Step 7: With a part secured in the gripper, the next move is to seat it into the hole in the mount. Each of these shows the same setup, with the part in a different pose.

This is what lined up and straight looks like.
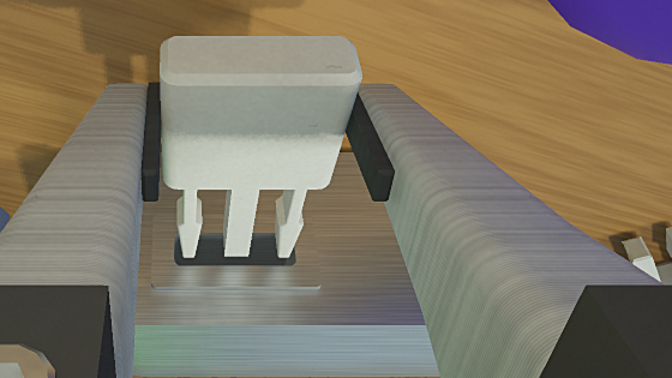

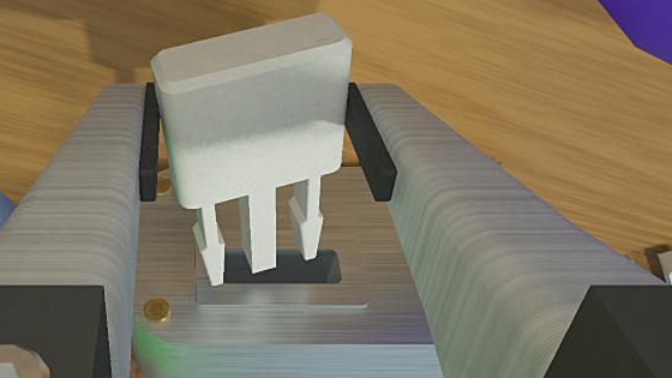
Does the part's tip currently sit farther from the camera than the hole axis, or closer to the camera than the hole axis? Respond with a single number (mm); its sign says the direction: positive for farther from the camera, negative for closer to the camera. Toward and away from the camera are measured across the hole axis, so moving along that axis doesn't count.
-1.7
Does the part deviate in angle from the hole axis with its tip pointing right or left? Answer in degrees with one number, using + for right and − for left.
+8
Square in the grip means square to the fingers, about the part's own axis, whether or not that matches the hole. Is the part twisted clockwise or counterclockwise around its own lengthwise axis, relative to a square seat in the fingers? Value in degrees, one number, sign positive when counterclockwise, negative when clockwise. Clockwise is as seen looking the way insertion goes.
+14
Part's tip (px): (258, 257)
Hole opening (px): (278, 266)
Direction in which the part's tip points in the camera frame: [0.11, 0.72, 0.68]
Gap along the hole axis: 4.0 mm

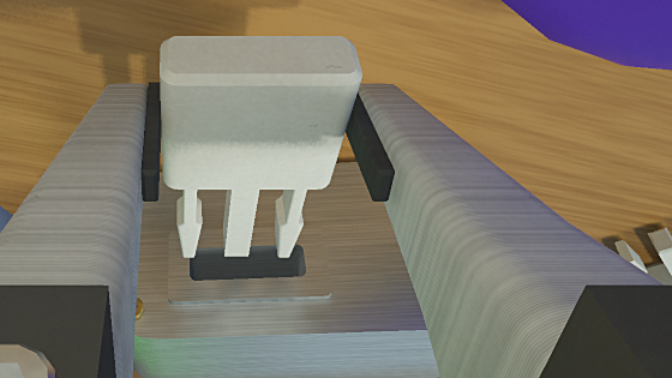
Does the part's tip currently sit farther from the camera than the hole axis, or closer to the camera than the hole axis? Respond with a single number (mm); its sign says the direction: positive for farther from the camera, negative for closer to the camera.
-0.9
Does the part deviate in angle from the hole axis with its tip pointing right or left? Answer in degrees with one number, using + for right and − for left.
-5
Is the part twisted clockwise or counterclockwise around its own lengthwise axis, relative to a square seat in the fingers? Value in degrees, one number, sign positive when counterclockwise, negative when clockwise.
0
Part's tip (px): (235, 242)
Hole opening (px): (246, 262)
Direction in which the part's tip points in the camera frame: [0.00, 0.65, 0.76]
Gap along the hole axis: 8.8 mm

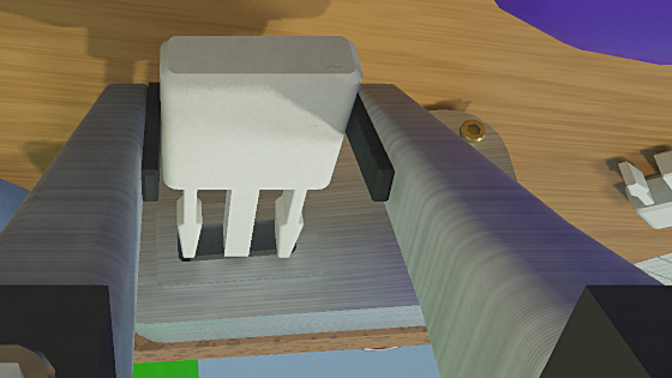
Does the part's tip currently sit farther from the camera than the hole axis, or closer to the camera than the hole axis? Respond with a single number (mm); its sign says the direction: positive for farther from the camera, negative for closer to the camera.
-1.8
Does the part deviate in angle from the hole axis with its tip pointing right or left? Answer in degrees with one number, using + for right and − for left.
-9
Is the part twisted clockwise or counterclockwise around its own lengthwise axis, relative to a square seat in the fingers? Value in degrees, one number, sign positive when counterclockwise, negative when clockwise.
0
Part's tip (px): (235, 242)
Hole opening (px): (235, 239)
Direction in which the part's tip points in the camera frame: [0.00, 0.65, 0.76]
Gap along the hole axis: 4.3 mm
